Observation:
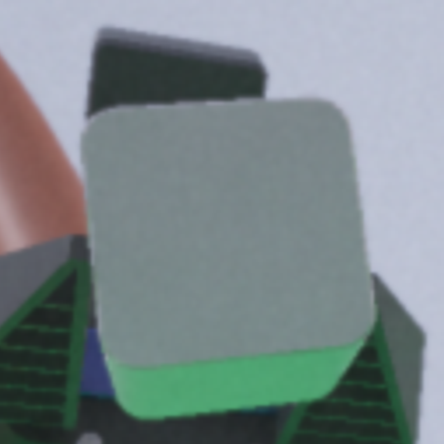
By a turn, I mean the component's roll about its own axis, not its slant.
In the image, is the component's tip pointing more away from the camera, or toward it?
Toward
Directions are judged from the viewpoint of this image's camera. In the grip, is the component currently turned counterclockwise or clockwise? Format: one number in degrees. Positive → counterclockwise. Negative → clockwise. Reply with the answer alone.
12.3
